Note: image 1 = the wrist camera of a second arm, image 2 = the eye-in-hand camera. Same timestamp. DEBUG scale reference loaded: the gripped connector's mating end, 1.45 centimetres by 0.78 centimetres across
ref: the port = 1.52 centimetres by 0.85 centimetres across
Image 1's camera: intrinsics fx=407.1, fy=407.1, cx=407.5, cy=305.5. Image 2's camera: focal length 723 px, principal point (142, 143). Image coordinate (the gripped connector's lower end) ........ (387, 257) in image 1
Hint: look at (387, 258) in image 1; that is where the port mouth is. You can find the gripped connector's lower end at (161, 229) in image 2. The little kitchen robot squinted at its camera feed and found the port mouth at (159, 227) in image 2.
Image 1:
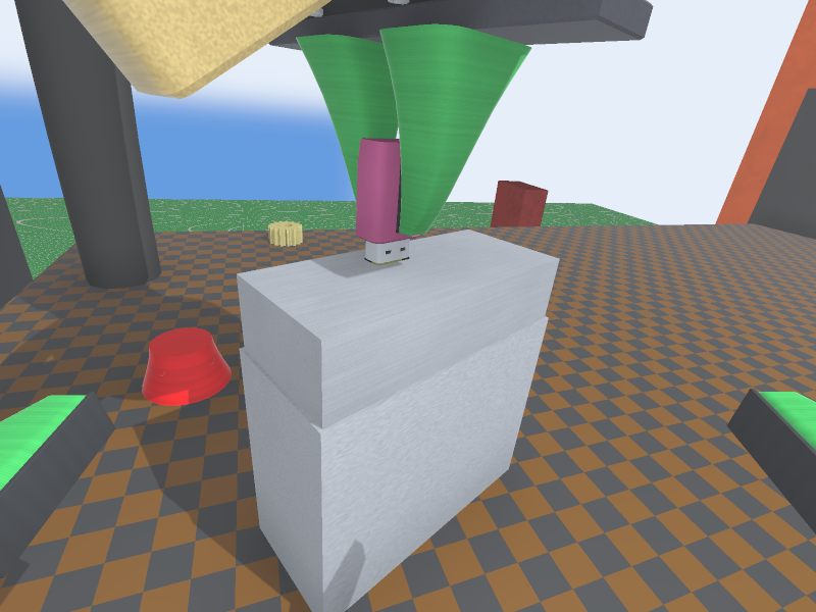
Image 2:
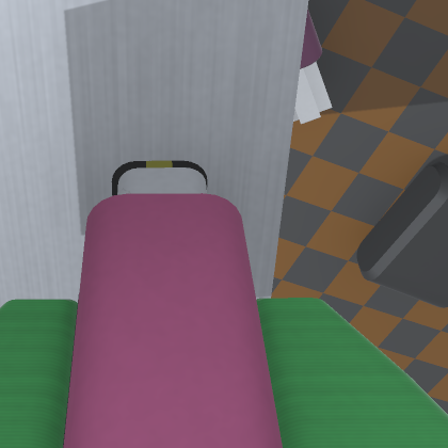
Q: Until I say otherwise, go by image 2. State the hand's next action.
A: It's lined up and straight, so guide it straight in.

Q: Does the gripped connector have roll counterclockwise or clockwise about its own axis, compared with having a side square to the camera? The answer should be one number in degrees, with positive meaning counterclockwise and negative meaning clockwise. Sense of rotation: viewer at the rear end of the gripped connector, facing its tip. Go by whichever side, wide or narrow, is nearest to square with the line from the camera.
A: -2
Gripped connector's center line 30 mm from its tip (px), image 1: (393, 164)
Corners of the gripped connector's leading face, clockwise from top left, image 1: (362, 257), (395, 250), (410, 257), (377, 264)
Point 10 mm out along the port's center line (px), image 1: (389, 229)
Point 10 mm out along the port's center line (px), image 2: (161, 307)
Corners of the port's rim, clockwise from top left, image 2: (110, 161), (208, 160), (202, 286), (115, 286)
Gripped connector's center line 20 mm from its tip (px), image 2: (167, 415)
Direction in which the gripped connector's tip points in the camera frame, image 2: [0.00, -0.55, 0.83]
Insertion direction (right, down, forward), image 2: [0.00, -0.55, 0.83]
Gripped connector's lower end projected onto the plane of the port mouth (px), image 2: (161, 228)
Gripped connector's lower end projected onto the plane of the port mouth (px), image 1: (387, 257)

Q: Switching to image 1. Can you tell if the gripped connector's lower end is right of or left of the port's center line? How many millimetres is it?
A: Left, 0.1 mm
